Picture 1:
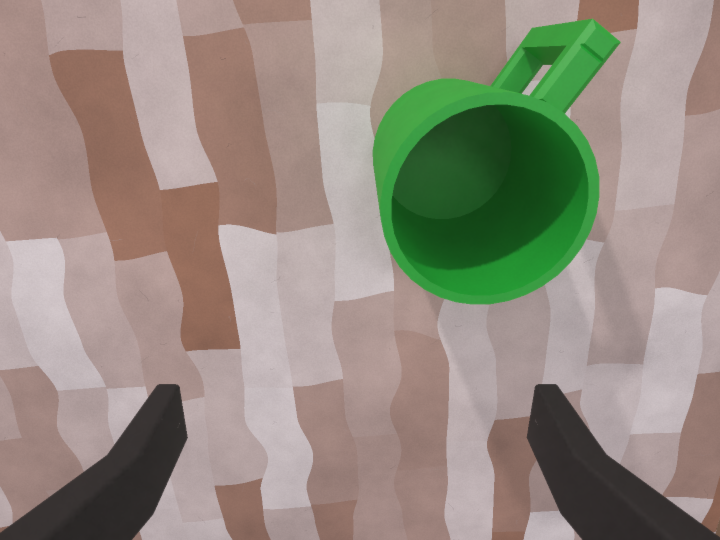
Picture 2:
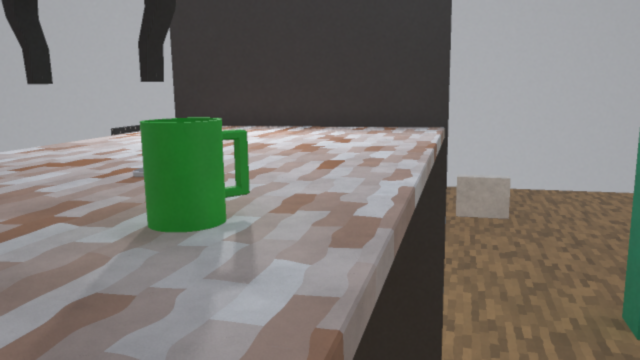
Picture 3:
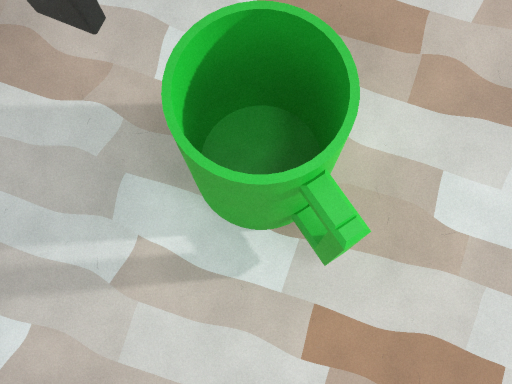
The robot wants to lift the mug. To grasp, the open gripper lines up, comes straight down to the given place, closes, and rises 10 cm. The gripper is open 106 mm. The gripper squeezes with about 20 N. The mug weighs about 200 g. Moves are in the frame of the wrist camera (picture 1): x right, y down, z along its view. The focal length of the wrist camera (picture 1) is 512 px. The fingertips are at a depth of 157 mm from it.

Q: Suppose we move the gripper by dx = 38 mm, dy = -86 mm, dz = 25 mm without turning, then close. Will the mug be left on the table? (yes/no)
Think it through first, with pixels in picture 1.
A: Open fingertips: (316, 150) and (615, 151)
Their height above the table: 70 mm
Way in: clear.
The fingers overlap it by 23 mm from their tips.
Width at the pads: 68 mm
Once gripped, the pads press on it about 10° from head-on.
Weight: about 200 g
Center of mass: (469, 159), 10 mm horizontally from the middle of where it's gripped
The pads can hold that.
Answer: no
